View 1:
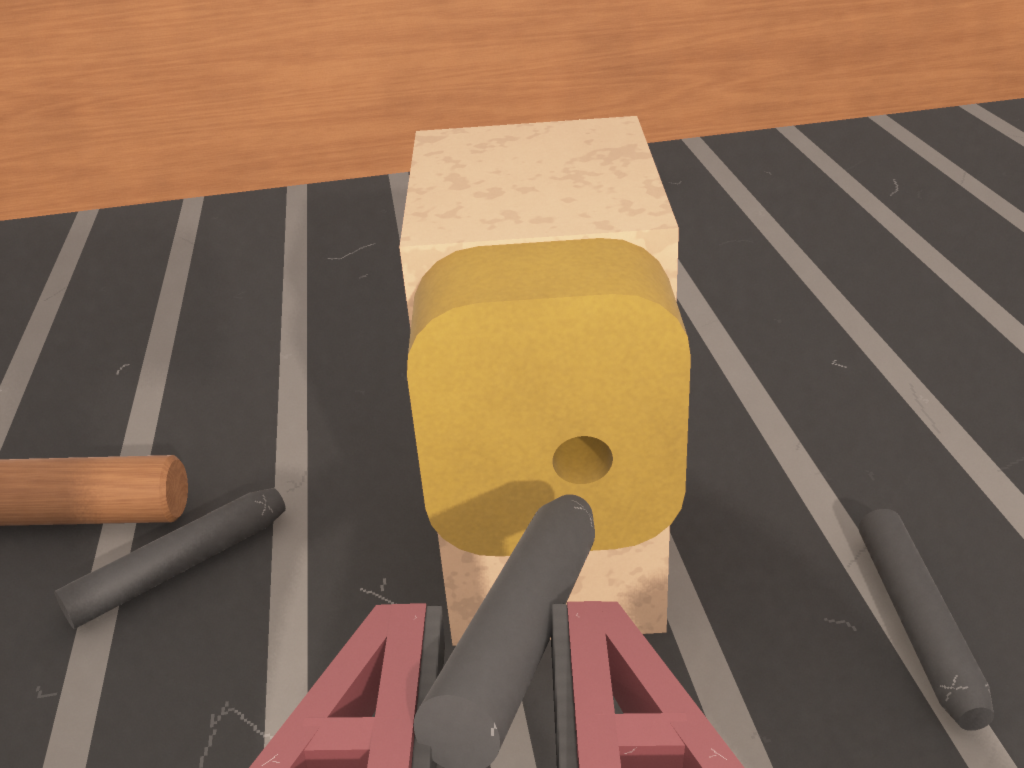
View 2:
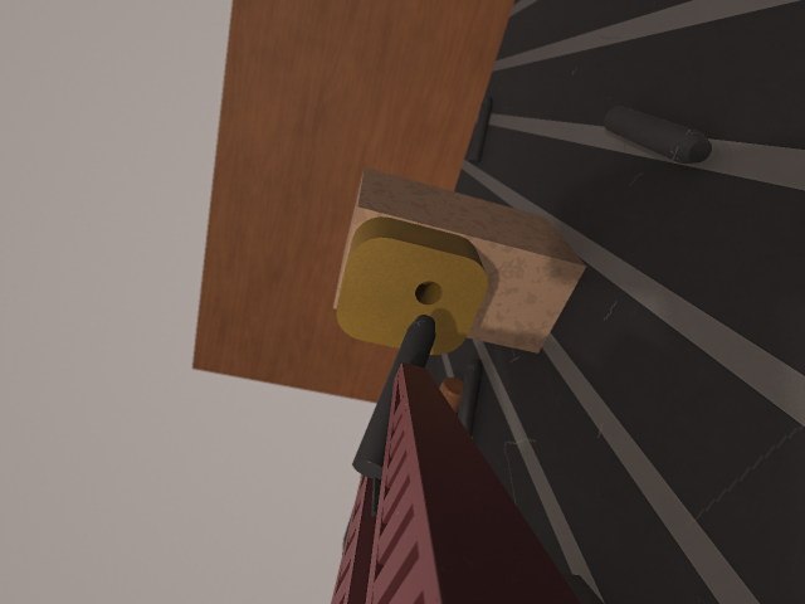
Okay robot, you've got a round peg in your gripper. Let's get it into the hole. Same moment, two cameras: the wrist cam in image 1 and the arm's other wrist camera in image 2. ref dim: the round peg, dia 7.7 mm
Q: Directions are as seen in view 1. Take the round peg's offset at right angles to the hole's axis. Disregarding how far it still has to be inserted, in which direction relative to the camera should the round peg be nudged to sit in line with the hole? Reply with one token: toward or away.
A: away

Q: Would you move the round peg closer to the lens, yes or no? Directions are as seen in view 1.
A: No

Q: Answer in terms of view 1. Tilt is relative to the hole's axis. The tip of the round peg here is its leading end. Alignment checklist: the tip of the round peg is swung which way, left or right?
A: right

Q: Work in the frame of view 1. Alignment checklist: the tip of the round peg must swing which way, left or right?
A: left

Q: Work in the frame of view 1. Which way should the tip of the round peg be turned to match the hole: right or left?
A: Left

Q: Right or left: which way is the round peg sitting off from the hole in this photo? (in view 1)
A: left

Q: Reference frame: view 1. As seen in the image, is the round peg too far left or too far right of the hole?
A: Too far left

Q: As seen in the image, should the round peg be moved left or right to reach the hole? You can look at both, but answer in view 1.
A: Right

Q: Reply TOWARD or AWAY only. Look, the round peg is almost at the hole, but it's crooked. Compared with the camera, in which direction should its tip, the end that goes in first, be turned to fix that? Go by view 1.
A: TOWARD
